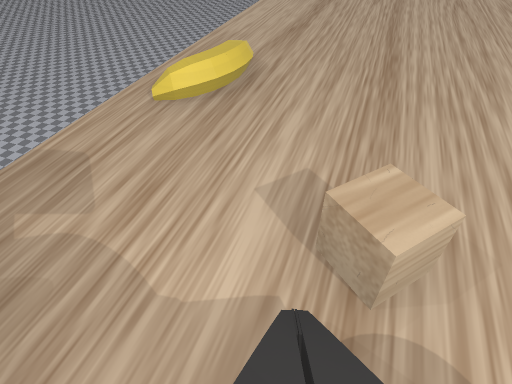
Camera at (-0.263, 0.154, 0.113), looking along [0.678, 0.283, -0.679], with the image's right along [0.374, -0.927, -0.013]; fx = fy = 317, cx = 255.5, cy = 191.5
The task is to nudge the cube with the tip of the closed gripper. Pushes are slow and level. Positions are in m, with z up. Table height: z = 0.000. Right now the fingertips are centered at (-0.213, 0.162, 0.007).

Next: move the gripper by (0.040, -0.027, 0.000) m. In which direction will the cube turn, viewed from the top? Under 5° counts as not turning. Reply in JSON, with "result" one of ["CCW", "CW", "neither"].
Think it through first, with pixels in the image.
The push goes from (293, 319) to (387, 254).
In the image, it goes mostly right.
The center of mass is at (380, 233). Projected to the push's height, it's at (374, 249).
The push's line passes below the center of mass.
Pushing right, below the center of mass, turns it counterclockwise.
Answer: {"result": "CCW"}

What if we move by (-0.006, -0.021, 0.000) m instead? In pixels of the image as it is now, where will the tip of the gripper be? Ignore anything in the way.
(353, 363)

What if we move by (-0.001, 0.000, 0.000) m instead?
(293, 321)

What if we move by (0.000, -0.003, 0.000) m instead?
(301, 322)
